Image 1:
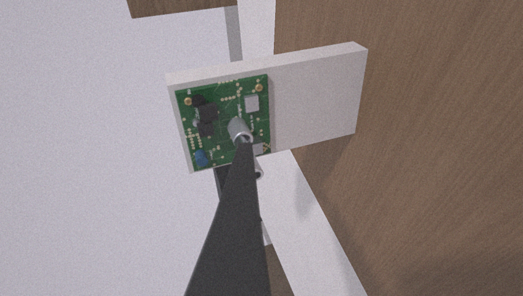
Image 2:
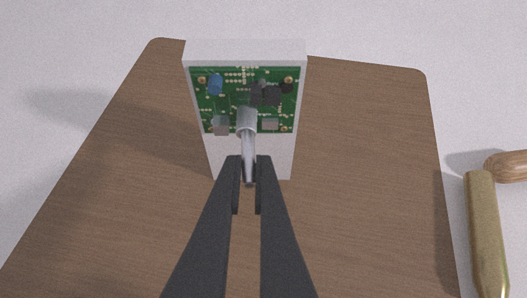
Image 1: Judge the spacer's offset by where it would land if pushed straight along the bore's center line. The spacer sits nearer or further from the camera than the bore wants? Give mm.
Nearer, 1.5 mm.
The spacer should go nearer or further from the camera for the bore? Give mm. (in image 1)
Further, 1.5 mm.
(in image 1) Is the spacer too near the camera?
Yes
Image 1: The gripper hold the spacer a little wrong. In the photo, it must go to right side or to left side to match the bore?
Right side
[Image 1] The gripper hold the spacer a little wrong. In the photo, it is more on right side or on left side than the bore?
Left side
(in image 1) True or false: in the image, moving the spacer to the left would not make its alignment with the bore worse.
False
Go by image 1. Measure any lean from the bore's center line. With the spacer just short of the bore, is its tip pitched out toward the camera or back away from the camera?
Back away from the camera
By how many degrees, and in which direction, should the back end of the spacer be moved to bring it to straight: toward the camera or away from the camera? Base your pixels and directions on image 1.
3°, away from the camera
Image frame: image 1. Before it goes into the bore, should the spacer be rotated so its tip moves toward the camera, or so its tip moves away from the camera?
It should be rotated so its tip moves toward the camera.
